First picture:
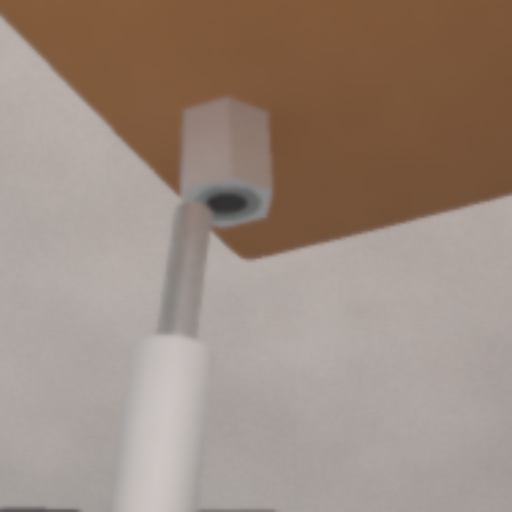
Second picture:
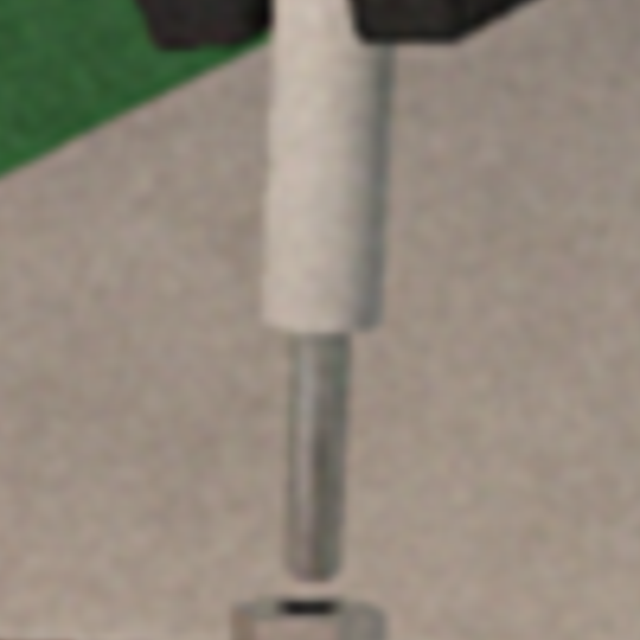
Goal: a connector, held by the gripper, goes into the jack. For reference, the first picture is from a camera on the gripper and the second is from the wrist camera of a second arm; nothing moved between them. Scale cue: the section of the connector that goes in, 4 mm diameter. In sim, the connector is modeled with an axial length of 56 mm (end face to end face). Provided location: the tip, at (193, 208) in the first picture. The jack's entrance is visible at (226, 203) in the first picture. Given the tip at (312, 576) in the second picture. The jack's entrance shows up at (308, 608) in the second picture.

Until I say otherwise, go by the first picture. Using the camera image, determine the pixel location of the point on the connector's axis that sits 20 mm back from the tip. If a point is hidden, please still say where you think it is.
(171, 373)
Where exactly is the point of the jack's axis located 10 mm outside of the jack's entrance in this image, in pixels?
(229, 283)
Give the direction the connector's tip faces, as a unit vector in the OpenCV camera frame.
[0.12, -0.74, 0.66]
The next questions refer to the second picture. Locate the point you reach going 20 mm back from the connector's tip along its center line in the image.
(324, 289)
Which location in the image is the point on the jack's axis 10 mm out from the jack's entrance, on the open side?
(309, 468)
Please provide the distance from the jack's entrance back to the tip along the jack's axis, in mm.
3.4
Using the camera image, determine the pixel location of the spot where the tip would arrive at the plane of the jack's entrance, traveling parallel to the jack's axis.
(311, 625)
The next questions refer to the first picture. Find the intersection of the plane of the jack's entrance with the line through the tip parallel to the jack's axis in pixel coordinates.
(193, 181)
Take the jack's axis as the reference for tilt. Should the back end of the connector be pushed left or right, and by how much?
Right, 7°
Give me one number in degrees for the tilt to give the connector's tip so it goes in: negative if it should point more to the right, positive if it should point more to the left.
+7°
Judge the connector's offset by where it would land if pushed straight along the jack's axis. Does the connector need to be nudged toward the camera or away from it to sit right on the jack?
Away from it
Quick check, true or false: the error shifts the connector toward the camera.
True
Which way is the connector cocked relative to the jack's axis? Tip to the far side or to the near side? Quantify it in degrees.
7° to the far side
